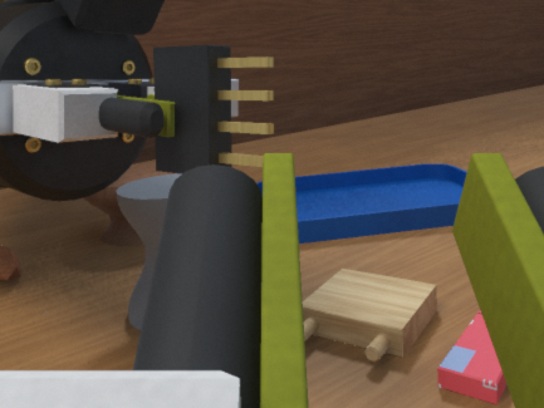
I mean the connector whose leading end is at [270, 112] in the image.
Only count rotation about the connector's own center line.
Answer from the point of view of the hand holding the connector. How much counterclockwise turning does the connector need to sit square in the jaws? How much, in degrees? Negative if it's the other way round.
0
